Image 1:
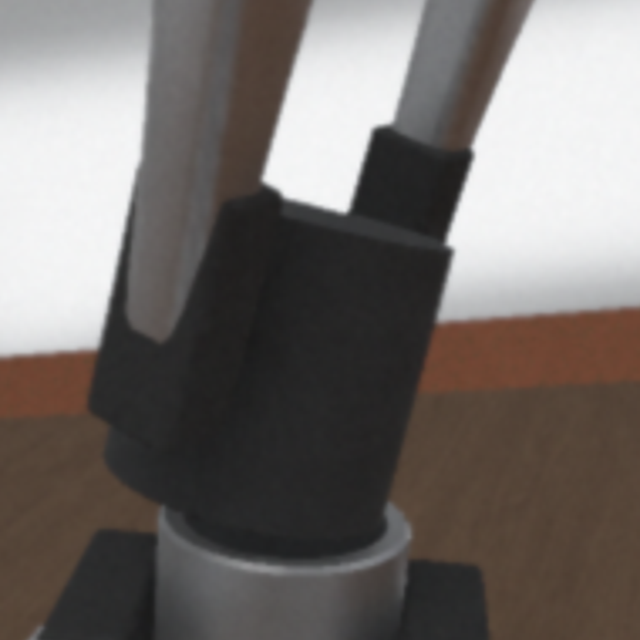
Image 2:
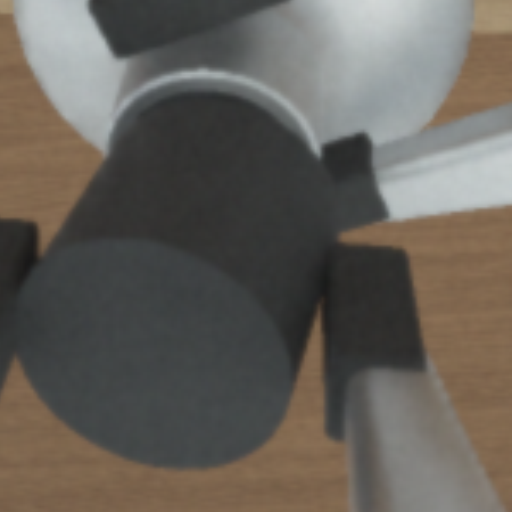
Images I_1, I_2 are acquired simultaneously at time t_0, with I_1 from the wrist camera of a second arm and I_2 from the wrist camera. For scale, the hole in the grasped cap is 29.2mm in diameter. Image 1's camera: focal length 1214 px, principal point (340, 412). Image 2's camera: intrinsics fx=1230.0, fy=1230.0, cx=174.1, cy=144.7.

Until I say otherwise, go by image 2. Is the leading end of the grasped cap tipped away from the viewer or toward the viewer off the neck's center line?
away

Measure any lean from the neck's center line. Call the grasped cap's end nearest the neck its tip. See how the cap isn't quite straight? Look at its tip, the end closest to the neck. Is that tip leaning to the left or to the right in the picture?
Right

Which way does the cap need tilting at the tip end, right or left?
Left

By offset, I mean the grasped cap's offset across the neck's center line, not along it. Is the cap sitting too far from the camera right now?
Yes

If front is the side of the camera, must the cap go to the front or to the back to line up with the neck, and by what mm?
To the front, 4.5 mm.

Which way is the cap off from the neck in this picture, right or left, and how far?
Right, 2.2 mm

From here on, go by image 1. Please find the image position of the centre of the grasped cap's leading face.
(244, 484)

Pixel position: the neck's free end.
(285, 515)

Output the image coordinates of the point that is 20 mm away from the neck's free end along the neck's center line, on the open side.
(298, 346)

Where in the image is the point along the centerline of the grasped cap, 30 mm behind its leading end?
(307, 227)

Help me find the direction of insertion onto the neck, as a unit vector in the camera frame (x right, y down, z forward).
[-0.08, 0.95, 0.30]

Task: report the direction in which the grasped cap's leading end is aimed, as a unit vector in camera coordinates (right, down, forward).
[-0.24, 0.95, 0.21]

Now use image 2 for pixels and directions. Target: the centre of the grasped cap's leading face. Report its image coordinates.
(219, 207)

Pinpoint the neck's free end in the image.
(210, 163)

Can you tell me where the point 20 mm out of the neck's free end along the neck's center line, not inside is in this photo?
(191, 266)

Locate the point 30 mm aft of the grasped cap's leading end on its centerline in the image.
(152, 350)

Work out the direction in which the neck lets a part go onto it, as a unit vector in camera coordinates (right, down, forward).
[0.13, -0.60, 0.79]

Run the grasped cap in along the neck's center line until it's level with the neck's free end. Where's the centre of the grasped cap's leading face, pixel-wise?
(222, 192)

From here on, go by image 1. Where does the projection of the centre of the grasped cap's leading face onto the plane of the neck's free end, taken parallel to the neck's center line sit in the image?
(243, 509)

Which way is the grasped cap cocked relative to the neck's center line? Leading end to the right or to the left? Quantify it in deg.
left, 10°

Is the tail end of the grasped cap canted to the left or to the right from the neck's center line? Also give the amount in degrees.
right, 10°
